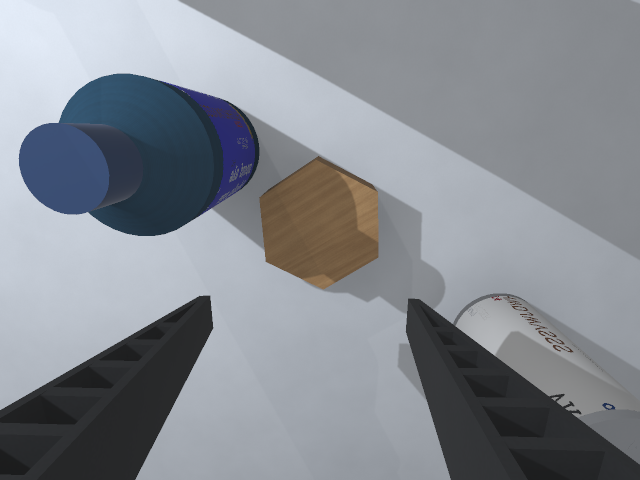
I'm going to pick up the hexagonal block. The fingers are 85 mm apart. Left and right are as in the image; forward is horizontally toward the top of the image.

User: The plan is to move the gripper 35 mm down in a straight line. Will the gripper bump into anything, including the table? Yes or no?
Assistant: No
